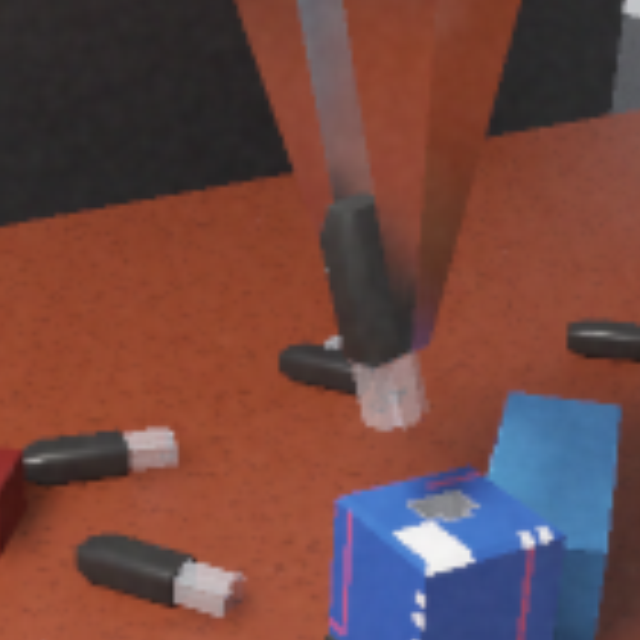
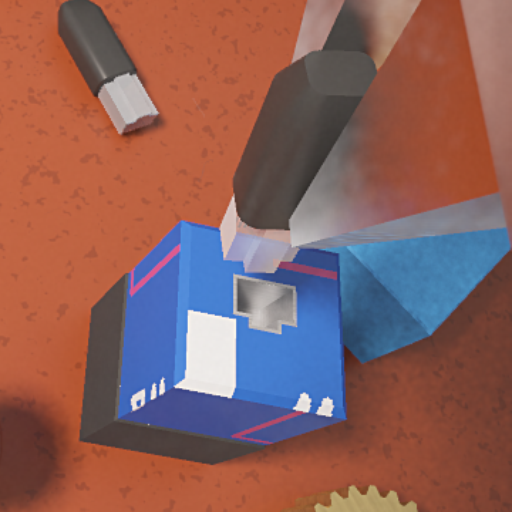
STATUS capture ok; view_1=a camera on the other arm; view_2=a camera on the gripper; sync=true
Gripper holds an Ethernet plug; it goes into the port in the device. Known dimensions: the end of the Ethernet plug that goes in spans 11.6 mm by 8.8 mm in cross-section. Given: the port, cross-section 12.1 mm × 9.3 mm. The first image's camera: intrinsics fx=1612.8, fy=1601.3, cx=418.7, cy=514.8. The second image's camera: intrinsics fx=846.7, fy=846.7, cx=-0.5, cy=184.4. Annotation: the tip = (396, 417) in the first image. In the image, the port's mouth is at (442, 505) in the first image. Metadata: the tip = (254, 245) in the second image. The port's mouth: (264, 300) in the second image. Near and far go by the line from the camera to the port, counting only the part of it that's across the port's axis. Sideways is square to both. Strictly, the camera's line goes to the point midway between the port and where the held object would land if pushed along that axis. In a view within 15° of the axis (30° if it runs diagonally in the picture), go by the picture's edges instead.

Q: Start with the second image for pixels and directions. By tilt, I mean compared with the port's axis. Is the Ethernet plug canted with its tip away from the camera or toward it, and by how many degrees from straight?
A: Tip away from the camera, 5°
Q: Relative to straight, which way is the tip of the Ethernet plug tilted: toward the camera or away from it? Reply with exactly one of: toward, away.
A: away
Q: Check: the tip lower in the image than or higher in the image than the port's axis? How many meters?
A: 0.0092 m higher
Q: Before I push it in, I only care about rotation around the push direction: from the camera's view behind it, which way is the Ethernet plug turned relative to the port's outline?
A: Counterclockwise
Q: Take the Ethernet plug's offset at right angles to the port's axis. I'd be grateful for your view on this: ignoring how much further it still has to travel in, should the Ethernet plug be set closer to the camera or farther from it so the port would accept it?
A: farther
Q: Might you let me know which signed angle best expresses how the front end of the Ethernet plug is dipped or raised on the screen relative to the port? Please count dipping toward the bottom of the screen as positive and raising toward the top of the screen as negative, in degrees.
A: +13°
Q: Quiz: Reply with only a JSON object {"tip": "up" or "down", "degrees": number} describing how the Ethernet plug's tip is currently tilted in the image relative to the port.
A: {"tip": "down", "degrees": 13}
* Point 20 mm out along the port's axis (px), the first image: (450, 421)
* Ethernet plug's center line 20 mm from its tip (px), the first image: (378, 327)
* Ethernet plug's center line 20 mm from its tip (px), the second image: (286, 182)
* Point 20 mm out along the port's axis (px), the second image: (316, 267)
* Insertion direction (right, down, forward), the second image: [-0.19, 0.42, 0.89]
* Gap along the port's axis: 0.0237 m
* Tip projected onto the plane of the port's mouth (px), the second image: (200, 287)
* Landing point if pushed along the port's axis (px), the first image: (389, 519)
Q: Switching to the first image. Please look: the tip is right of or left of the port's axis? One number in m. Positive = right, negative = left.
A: -0.0111
